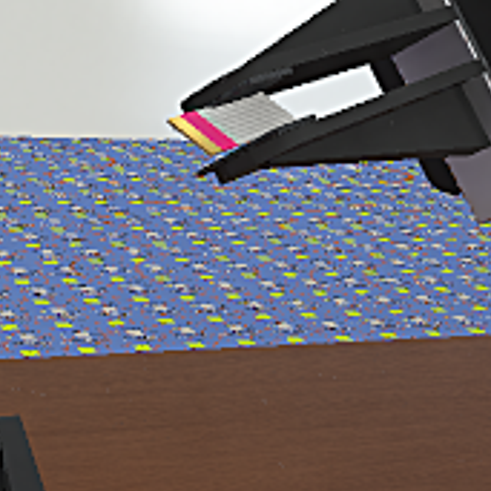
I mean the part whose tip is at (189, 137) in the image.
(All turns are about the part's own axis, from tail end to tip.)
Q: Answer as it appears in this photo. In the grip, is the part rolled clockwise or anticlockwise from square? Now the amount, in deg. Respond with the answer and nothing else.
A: Anticlockwise, 26.0°
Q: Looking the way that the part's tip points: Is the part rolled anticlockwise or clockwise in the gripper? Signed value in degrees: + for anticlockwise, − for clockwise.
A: -26.0
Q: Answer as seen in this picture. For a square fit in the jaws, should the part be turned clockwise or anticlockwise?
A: Clockwise
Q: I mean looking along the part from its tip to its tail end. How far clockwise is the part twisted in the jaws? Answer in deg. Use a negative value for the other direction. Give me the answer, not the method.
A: -26.0
